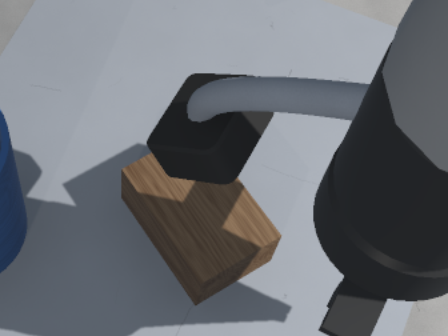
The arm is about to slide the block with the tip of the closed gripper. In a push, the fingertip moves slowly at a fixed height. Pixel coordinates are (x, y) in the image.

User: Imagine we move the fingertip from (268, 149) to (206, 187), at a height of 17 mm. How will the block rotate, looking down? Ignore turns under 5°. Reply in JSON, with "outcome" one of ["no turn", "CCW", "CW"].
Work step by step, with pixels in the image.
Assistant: In the image, it goes mostly left.
The center of mass is at (197, 215).
The push's line passes above the center of mass.
Pushing left, above the center of mass, turns it counterclockwise.
Answer: {"outcome": "CCW"}
